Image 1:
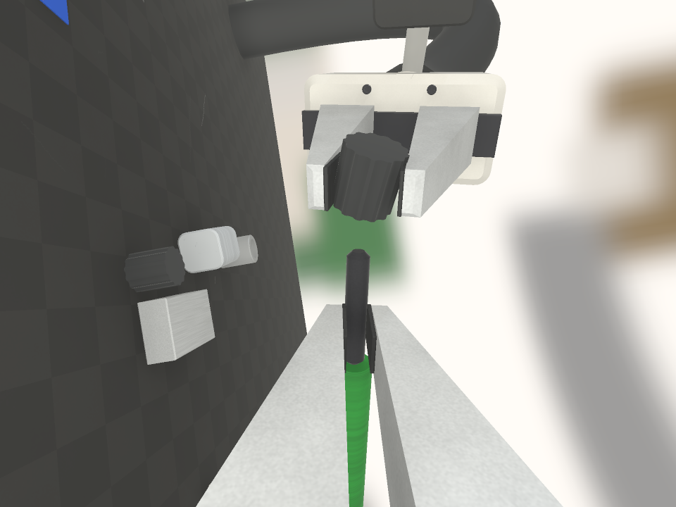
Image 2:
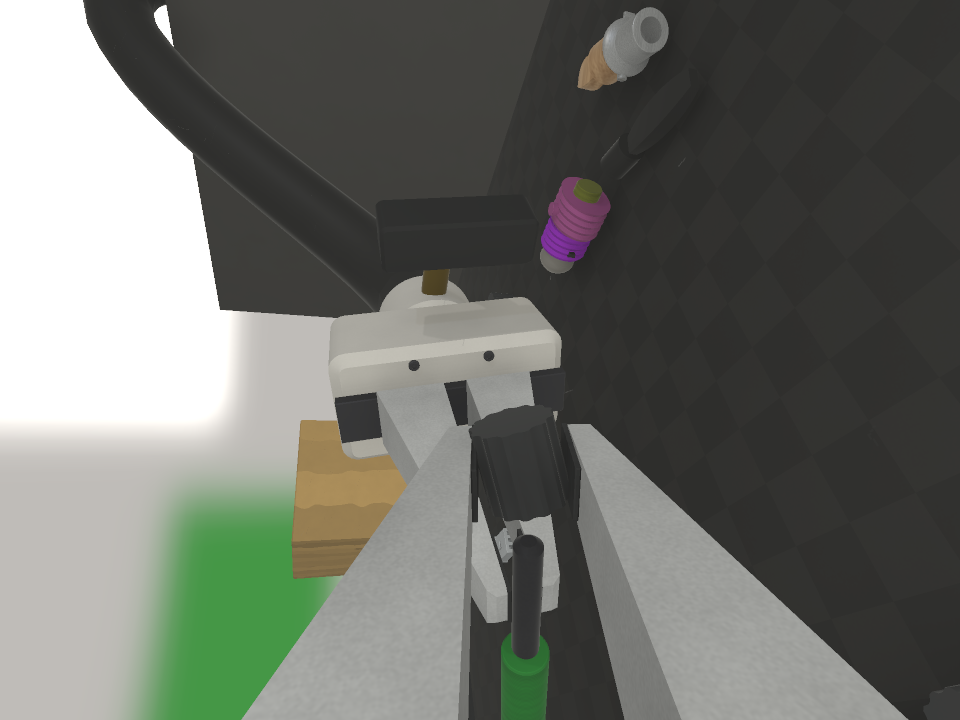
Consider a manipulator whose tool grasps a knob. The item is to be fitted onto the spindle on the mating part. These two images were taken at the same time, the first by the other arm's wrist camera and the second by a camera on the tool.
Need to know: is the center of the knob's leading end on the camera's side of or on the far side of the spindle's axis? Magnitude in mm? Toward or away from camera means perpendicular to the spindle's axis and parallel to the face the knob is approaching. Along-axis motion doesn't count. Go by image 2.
Camera's side, 1.7 mm

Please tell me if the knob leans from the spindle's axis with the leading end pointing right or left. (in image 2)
Right

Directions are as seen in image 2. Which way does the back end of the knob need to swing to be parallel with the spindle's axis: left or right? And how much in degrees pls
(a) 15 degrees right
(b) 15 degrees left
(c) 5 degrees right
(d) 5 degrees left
a

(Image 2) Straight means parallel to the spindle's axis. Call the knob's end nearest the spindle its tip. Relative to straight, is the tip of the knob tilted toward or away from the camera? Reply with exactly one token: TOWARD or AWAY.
TOWARD

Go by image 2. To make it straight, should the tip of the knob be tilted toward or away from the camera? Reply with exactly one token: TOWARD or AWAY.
AWAY
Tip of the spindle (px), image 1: (358, 250)
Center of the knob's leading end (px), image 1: (361, 204)
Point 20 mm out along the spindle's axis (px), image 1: (361, 192)
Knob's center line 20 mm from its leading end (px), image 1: (376, 147)
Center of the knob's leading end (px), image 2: (530, 498)
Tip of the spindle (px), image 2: (528, 540)
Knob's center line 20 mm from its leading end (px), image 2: (511, 422)
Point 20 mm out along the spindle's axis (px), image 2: (530, 481)
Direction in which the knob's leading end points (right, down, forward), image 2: [0.25, 0.95, 0.19]
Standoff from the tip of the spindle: 15.9 mm
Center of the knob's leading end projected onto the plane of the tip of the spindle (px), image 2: (529, 546)
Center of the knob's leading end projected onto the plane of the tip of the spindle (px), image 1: (359, 249)

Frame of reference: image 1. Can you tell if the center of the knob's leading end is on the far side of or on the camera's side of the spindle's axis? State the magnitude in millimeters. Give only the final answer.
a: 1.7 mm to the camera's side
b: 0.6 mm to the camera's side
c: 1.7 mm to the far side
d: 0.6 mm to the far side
c

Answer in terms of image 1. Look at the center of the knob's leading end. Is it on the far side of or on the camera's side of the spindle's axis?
Far side
